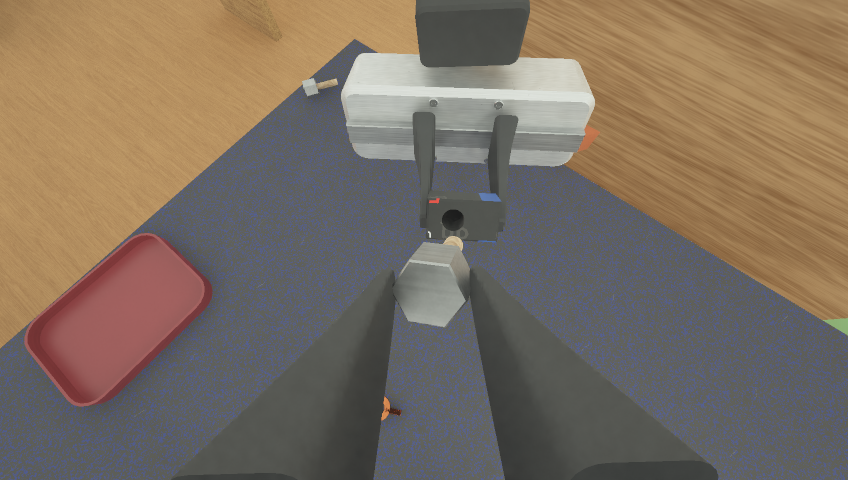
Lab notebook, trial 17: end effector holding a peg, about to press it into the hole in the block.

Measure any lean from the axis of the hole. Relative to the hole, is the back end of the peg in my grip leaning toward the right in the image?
No
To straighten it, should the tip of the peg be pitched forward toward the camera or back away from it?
The tip should be pitched forward toward the camera.
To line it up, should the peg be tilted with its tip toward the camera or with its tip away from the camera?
Tilt it 2.5° with its tip toward the camera.
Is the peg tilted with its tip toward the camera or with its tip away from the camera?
It's tilted 2.5° with its tip away from the camera.
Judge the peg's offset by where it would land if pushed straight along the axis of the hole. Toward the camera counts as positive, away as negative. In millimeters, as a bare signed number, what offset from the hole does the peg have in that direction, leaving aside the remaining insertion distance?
-5
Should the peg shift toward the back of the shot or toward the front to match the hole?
Toward the front
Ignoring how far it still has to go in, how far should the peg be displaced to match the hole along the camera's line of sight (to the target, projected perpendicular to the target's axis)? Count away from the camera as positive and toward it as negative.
-5 mm
